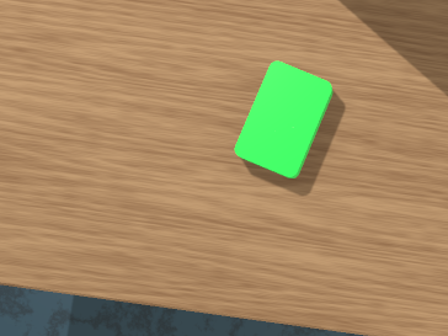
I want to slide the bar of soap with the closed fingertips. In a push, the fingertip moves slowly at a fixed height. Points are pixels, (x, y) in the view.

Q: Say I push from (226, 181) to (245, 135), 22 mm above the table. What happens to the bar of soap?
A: It slides, and turns clockwise by about 15° (seen from above).
